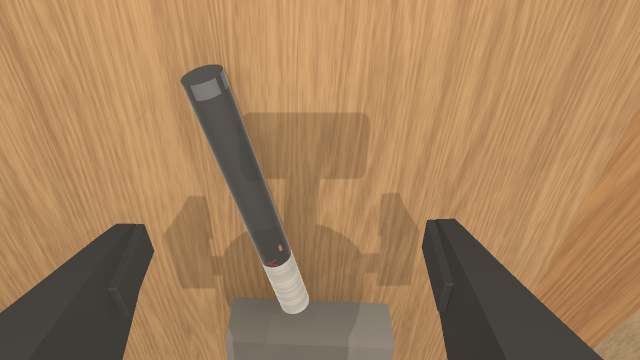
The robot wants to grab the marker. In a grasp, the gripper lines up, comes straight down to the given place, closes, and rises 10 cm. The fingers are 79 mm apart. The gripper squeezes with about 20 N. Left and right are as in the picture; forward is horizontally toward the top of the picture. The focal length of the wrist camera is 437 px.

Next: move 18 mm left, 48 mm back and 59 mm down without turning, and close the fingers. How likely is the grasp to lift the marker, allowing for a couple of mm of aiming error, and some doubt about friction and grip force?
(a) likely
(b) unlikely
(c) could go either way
c
